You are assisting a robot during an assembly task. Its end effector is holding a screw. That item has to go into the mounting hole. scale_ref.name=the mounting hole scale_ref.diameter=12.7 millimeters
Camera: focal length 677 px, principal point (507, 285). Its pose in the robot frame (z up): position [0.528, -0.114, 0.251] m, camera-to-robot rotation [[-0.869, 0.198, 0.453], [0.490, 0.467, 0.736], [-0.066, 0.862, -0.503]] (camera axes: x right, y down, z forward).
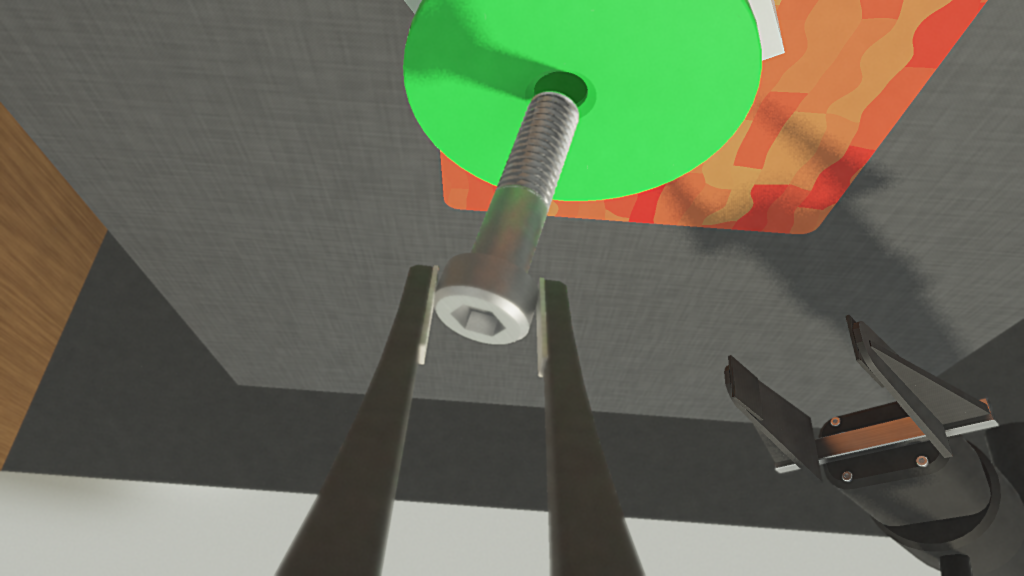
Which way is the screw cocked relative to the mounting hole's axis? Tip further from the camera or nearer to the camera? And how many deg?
3° further

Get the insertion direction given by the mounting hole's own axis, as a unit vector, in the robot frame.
[0.00, 0.00, -1.00]

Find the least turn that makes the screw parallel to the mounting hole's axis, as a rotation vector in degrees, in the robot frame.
[-8, -10, 0]

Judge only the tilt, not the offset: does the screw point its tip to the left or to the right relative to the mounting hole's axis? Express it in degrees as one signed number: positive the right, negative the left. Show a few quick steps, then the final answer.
Tip at (554, 110)
50 mm back along its center line: (488, 291)
If it were straight, that would be at (546, 304)
The difference has a component of 57.4 px to the left
At about 5.31 px/mm, that's 57.4 / 5.31 = 10.8 mm
Its back end leans asin(10.8 / 50) = 12° that way, so its tip points to the right
Final answer: 12

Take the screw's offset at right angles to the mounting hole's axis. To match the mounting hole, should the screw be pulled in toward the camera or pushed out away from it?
Pushed out

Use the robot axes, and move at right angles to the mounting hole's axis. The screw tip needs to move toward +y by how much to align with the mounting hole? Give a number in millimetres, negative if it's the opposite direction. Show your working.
Move to the right ≈ 1.3 mm, along [-0.89, 0.46, 0.00]
Move further from the camera ≈ 2.0 mm, along [0.46, 0.89, 0.00]
y: 1.3 × 0.46 + 2.0 × 0.89 = 2.4 mm
Final answer: 2.4
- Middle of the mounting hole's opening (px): (560, 97)
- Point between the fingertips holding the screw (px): (488, 280)
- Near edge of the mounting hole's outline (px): (561, 76)
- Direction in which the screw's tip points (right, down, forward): [0.28, -0.81, 0.51]
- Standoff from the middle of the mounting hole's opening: 6.3 mm
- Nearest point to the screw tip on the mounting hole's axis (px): (559, 117)
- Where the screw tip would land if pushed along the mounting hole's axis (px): (555, 90)
